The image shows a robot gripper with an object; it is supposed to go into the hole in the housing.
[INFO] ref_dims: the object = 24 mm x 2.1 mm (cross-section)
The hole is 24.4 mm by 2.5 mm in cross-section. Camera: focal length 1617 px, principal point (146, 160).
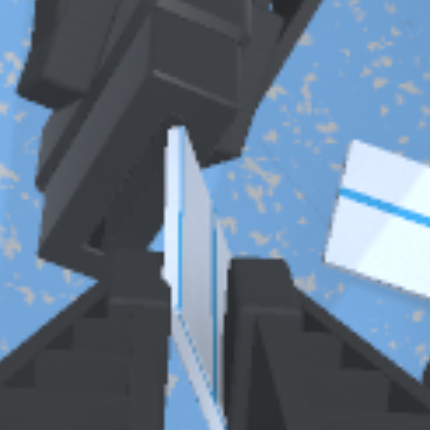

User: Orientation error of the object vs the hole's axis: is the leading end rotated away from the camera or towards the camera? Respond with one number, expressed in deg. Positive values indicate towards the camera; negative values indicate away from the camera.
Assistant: 0
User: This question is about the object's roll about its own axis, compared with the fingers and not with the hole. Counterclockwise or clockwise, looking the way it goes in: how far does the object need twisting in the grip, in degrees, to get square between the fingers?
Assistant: clockwise, 20 degrees
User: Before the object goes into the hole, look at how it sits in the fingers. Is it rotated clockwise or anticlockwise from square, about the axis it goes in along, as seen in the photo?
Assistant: It's rotated anticlockwise from square.
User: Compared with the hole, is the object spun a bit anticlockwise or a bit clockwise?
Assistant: anticlockwise
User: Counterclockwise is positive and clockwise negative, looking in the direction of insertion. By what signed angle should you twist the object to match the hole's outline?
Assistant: -43°
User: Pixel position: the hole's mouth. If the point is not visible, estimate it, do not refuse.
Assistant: (134, 187)
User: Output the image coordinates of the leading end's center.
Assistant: (202, 199)
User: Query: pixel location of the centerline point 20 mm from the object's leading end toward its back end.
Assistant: (202, 311)
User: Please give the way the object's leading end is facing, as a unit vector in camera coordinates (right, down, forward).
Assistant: [0.03, -0.63, 0.77]
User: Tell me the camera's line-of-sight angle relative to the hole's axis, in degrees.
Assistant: 40
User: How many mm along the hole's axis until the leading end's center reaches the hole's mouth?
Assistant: 2.2 mm
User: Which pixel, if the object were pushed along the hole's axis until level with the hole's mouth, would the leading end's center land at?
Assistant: (202, 187)
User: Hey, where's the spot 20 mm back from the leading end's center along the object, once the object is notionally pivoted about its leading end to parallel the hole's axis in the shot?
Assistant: (201, 310)
